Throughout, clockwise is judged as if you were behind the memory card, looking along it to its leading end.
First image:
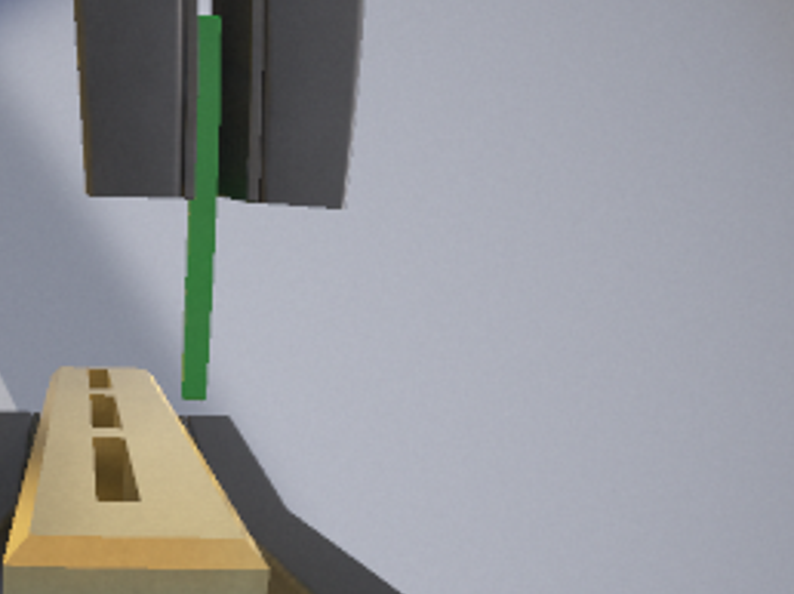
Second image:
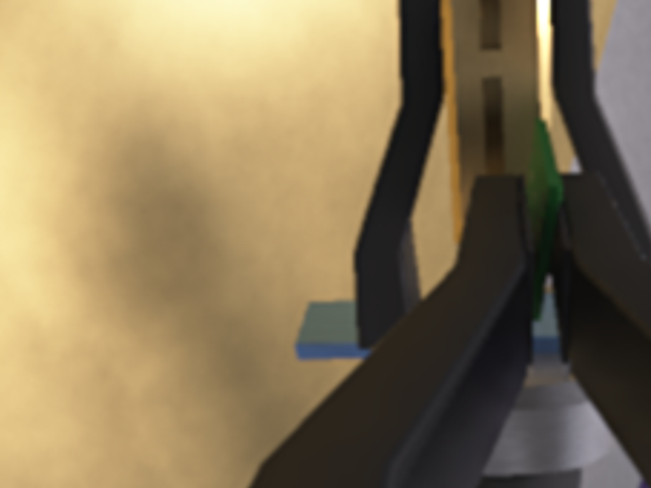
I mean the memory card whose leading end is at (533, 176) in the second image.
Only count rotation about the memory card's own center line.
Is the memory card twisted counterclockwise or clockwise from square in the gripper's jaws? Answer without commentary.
Clockwise

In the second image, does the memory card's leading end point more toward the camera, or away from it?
Away

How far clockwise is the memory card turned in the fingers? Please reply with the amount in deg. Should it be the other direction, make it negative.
8
